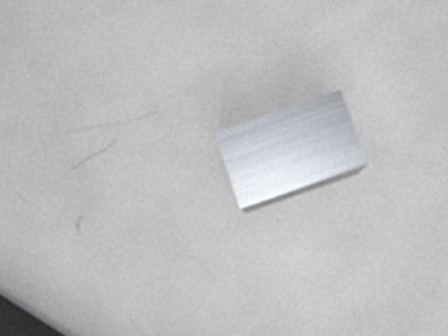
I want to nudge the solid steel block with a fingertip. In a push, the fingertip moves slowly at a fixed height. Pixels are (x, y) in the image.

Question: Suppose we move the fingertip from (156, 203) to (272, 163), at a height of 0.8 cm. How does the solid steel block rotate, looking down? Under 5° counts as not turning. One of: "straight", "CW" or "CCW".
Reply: straight

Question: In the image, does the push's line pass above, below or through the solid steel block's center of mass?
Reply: Through it

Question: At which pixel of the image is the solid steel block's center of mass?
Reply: (290, 154)

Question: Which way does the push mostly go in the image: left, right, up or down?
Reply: right
